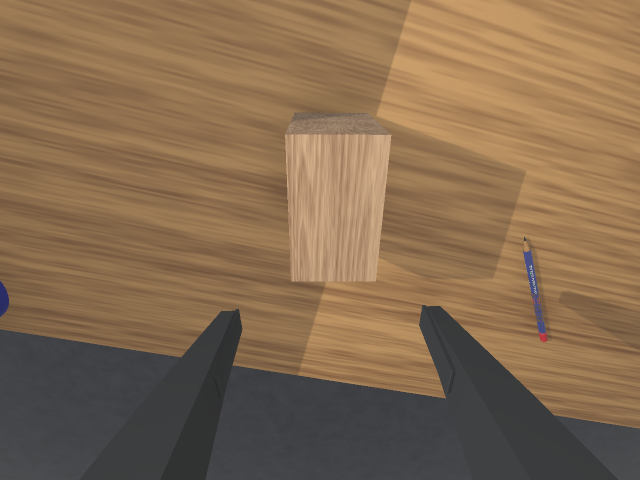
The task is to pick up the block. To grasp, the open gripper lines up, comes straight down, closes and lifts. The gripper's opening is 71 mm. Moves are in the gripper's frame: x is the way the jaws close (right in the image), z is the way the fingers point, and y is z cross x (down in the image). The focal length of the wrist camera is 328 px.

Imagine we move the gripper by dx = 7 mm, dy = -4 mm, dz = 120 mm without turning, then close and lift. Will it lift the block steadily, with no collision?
Yes
